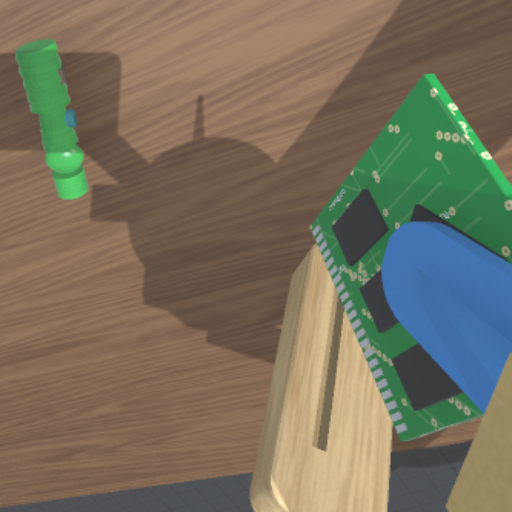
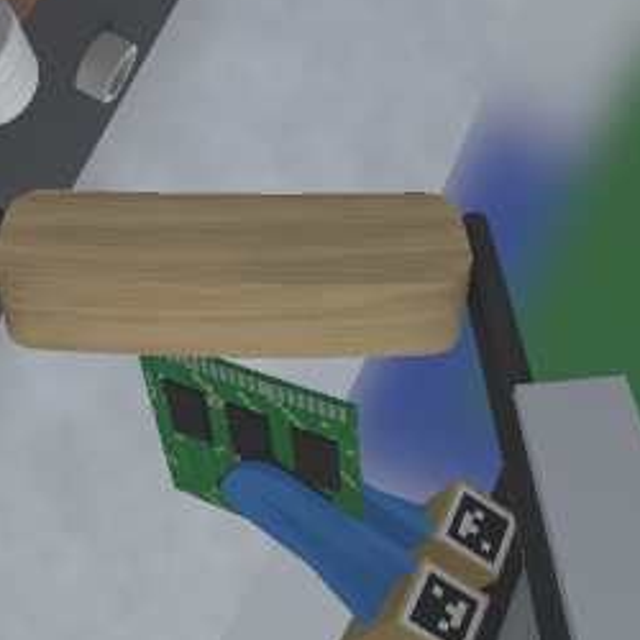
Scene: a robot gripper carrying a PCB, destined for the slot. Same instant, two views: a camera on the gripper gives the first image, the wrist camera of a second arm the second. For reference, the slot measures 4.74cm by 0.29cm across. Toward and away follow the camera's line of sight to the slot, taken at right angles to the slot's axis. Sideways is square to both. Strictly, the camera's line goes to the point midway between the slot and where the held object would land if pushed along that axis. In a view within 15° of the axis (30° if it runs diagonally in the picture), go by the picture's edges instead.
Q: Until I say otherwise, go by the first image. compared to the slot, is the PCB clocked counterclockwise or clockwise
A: counterclockwise
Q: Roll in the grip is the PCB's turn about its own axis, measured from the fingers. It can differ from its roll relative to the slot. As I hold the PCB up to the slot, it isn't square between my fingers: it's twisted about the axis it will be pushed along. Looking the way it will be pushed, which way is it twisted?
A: Counterclockwise
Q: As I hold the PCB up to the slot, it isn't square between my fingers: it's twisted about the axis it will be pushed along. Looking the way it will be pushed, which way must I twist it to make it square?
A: Clockwise
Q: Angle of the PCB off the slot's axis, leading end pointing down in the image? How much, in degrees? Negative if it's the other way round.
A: -3
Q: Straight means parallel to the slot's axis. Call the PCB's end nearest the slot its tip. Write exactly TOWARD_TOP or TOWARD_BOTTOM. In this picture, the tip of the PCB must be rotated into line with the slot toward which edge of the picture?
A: TOWARD_BOTTOM
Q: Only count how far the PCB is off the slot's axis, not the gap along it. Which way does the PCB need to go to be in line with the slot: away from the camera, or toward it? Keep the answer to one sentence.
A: It needs to go away from the camera.
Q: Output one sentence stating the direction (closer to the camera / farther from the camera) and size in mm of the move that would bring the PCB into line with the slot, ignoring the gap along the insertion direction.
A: Move it 3.5 mm farther from the camera.
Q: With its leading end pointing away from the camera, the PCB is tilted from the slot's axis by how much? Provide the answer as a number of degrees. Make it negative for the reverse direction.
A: 4
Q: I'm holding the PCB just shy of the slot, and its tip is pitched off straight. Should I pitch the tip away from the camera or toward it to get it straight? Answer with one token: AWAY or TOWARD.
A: TOWARD
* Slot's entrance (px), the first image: [332, 351]
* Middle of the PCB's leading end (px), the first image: [353, 322]
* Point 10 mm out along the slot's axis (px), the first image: [350, 334]
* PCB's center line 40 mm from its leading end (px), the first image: [468, 229]
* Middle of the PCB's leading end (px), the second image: [237, 367]
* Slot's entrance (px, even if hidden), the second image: [218, 300]
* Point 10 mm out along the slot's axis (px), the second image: [220, 342]
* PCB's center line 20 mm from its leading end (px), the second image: [250, 437]
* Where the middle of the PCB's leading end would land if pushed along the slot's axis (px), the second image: [234, 290]
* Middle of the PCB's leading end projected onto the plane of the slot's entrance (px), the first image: [319, 356]
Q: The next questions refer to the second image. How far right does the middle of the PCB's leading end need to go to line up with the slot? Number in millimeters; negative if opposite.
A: -2.8
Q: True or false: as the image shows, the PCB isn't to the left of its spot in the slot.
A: True
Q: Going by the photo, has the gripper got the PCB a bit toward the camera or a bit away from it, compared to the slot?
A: A bit away from the camera, 2.4 mm.
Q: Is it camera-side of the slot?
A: No.
